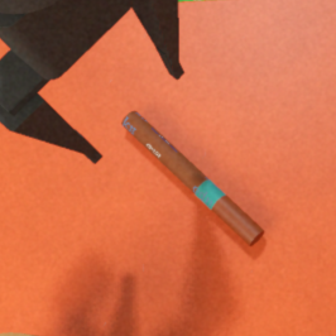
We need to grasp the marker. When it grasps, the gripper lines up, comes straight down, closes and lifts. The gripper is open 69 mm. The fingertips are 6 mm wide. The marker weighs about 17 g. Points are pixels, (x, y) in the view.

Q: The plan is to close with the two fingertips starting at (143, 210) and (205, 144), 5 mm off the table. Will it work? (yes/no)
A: yes
